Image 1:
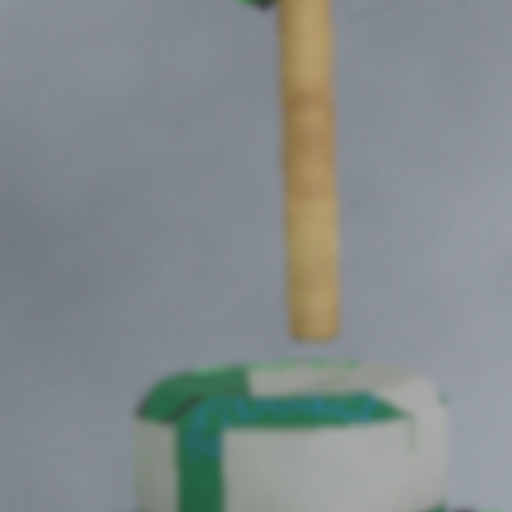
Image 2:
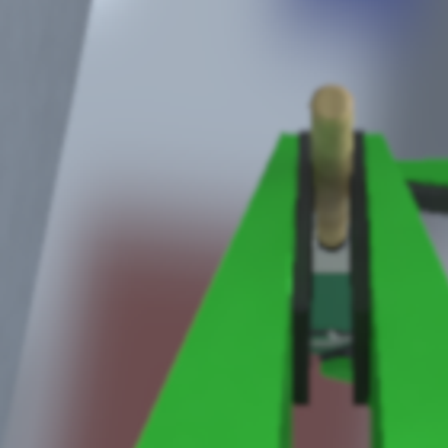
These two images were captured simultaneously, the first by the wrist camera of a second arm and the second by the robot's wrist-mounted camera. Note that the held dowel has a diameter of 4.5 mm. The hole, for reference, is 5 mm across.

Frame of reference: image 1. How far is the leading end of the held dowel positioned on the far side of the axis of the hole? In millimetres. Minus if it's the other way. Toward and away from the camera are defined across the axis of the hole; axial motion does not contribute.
0.0
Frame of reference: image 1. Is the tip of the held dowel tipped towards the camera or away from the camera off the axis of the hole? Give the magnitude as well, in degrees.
0°
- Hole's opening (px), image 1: (315, 379)
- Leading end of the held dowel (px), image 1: (314, 340)
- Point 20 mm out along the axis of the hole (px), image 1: (308, 141)
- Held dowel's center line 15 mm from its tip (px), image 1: (308, 161)
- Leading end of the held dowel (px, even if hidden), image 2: (331, 232)
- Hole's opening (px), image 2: (331, 237)
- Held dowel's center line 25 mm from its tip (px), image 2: (331, 197)
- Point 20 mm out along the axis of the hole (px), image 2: (331, 210)
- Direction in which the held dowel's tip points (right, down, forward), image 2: [-0.01, 0.26, 0.97]
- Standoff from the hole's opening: 3.4 mm
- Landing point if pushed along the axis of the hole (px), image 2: (331, 236)
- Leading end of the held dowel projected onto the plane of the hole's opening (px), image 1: (315, 379)
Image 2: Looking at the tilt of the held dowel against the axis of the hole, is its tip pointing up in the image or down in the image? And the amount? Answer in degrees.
0°
